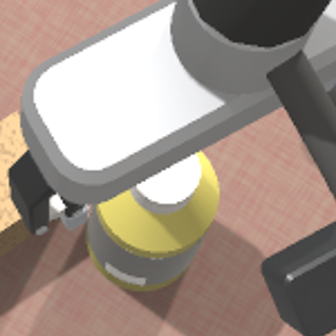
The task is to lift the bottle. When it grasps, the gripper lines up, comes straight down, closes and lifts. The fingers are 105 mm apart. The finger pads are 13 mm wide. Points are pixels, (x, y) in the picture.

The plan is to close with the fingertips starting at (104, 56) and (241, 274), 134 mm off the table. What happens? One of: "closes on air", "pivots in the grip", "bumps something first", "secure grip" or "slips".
closes on air
